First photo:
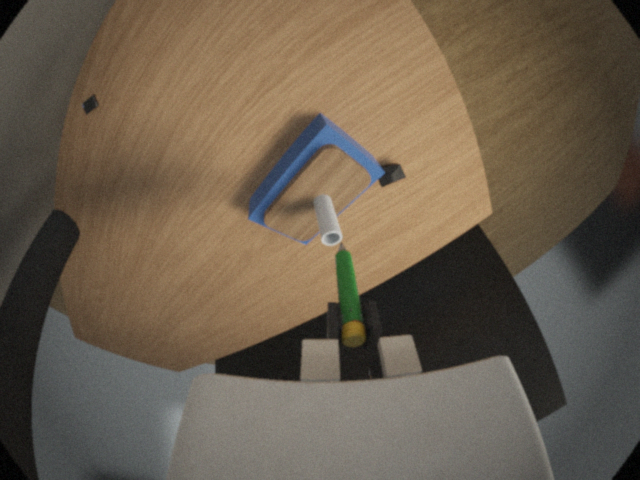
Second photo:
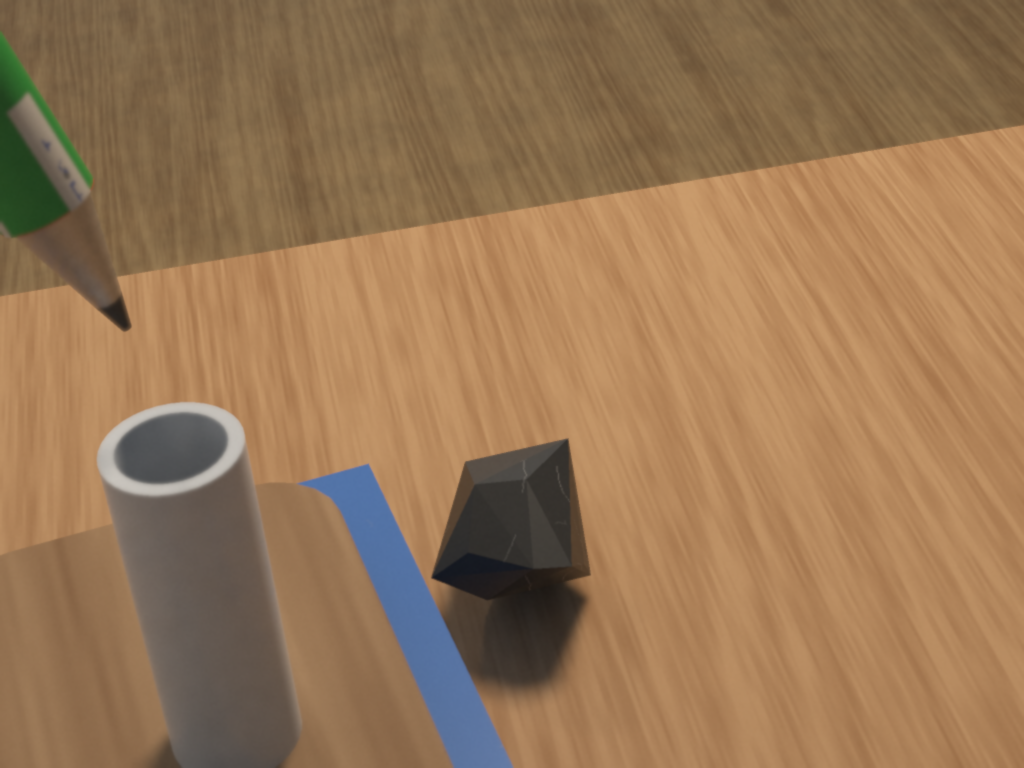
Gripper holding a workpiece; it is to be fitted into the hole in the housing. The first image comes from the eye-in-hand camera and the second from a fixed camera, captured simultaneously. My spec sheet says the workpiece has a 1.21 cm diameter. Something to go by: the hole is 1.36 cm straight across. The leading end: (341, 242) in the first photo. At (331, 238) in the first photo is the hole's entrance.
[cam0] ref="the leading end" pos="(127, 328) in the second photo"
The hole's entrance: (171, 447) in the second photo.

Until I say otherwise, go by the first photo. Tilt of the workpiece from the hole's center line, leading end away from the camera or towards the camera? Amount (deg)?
Away, 17.9°
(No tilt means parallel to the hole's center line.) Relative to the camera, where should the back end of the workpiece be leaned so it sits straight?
Away from the camera
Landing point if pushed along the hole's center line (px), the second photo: (146, 409)
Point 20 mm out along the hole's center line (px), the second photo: (138, 308)
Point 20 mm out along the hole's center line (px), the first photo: (336, 257)
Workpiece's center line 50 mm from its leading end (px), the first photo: (347, 287)
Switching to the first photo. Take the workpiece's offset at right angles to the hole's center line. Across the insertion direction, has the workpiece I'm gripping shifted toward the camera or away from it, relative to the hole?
It has shifted toward the camera.
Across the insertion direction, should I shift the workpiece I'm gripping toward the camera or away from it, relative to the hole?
I should shift it away from the camera.
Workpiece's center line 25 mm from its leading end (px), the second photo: (14, 156)
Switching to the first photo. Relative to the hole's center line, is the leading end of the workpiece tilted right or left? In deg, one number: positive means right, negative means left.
4.7
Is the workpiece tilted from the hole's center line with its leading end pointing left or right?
Right
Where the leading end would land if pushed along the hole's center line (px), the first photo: (338, 231)
